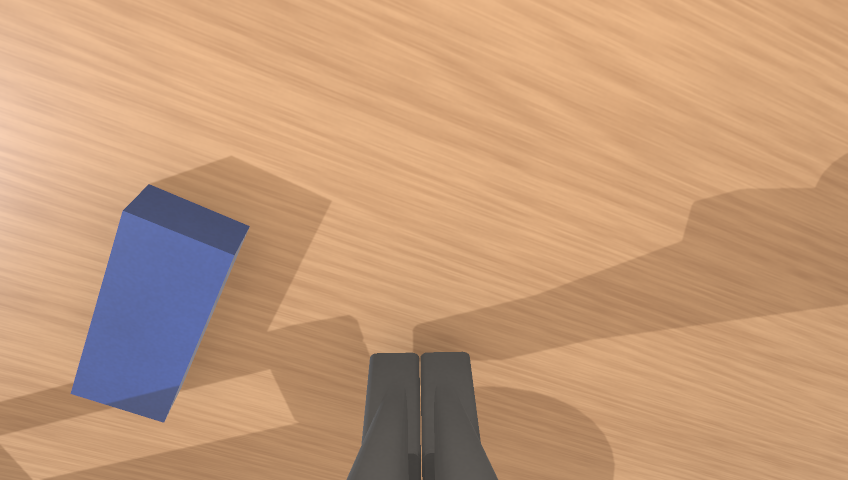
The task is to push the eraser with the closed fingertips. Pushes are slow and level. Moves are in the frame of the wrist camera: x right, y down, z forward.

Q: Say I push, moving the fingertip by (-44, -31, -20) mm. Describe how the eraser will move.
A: It slides, and turns counterclockwise by about 35° (seen from above).

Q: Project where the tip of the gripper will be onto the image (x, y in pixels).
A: (192, 231)

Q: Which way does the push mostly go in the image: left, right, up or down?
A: left

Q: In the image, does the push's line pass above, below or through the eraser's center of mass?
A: Above it
